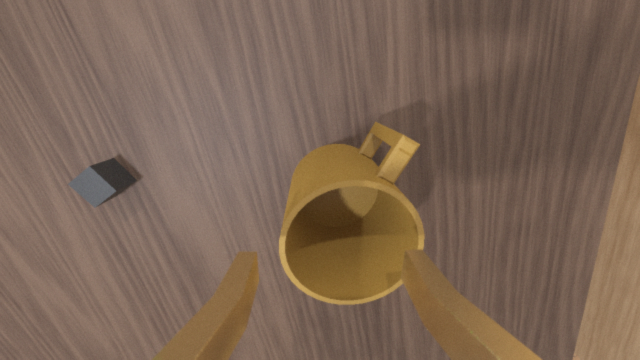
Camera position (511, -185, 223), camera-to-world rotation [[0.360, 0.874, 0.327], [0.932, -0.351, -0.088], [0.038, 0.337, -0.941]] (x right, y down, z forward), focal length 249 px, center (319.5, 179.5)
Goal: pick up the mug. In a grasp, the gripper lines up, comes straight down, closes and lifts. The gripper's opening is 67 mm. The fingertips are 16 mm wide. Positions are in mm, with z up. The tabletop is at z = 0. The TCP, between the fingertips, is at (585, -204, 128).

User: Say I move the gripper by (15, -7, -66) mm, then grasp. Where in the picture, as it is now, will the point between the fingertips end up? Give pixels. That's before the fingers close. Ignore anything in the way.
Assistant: (322, 224)

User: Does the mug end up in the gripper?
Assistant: Yes.
